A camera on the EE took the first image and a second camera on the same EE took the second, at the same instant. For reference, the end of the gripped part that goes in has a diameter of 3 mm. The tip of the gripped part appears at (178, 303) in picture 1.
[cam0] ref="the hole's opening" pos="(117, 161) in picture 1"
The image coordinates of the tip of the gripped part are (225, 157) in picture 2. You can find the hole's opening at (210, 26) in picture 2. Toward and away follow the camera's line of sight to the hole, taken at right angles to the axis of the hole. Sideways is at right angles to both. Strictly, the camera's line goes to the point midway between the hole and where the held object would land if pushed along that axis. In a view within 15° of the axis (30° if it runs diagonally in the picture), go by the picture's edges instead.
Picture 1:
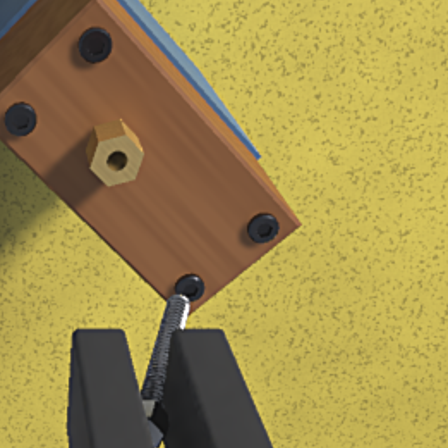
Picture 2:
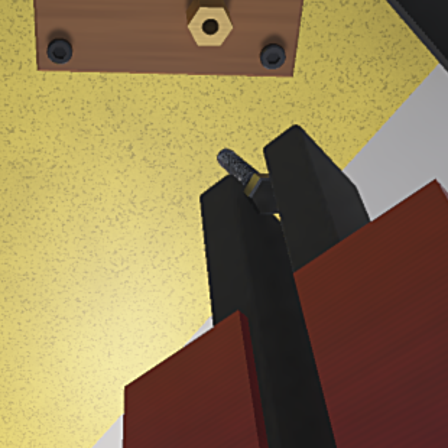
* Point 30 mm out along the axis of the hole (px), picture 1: (141, 232)
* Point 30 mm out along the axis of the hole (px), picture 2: (222, 89)
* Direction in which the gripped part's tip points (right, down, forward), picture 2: [-0.12, -0.25, 0.96]
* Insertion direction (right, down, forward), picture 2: [0.00, -0.55, 0.84]
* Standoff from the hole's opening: 5.2 cm
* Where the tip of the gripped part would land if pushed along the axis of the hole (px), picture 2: (204, 32)
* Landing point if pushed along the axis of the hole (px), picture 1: (126, 161)

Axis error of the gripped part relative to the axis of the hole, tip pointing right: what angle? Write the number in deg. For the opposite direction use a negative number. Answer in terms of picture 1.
+20

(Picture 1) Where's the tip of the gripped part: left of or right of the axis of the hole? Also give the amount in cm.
Right, 0.2 cm

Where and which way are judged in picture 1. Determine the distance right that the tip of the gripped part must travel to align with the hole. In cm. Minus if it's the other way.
-0.2

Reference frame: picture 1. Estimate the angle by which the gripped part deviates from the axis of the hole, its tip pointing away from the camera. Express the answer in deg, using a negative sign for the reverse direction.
-1
